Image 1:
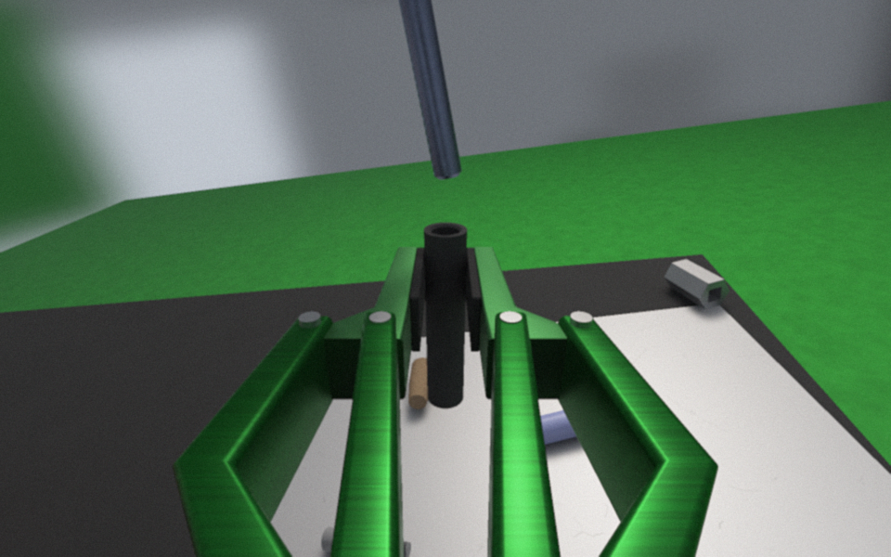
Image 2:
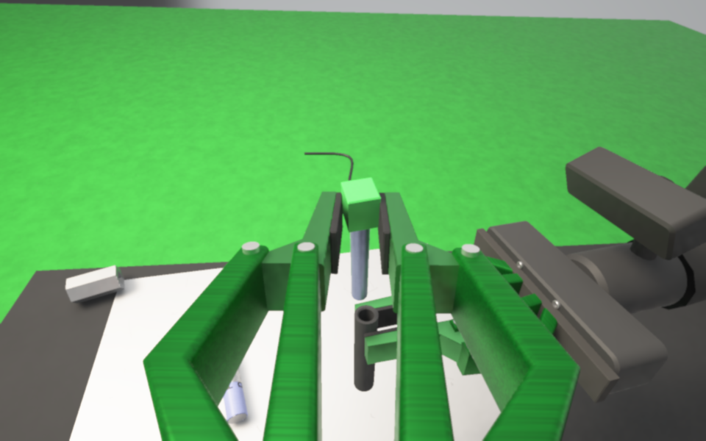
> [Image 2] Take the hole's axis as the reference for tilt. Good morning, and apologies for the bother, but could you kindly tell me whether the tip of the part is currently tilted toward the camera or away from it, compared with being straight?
Away
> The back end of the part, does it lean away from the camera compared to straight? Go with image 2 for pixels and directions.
No
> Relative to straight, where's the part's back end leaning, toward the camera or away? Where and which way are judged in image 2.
It's leaning toward the camera.
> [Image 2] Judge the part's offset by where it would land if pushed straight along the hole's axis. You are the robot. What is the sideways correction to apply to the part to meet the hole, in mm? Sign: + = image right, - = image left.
+3.9 mm
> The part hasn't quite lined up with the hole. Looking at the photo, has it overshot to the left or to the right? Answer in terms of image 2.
It has overshot to the left.
